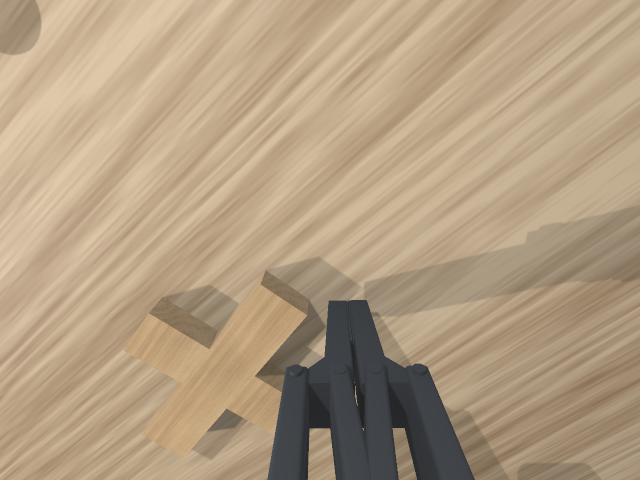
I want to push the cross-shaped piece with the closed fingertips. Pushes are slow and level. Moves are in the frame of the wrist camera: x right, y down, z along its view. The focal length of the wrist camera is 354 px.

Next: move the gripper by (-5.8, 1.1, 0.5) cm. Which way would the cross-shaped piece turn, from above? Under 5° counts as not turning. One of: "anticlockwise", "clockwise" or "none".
anticlockwise

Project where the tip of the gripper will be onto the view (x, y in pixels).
(231, 337)

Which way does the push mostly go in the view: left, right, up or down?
left

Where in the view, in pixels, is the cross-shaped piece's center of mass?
(222, 369)
